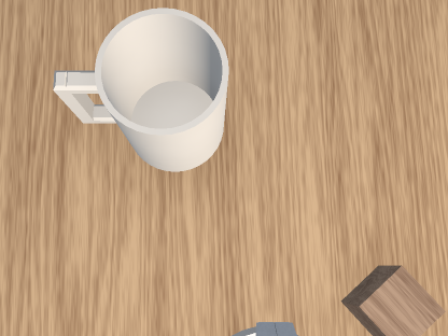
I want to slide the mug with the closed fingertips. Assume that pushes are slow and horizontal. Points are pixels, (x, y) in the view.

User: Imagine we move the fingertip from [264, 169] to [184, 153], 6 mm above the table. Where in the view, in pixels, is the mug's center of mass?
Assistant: [161, 105]

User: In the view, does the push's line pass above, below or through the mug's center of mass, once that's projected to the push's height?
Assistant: Below it

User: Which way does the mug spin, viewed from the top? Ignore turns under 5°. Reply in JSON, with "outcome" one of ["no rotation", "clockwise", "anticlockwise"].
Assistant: {"outcome": "clockwise"}
